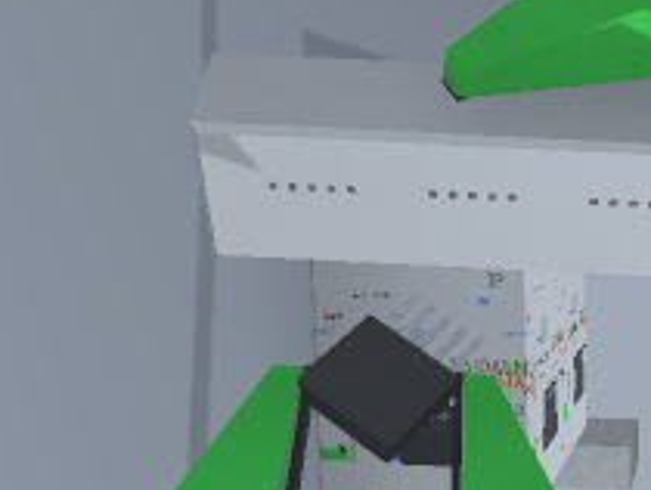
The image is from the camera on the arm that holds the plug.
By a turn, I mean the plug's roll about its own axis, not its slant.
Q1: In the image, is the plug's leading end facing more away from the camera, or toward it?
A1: Away

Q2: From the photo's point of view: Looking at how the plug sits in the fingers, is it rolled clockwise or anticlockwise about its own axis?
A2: Clockwise
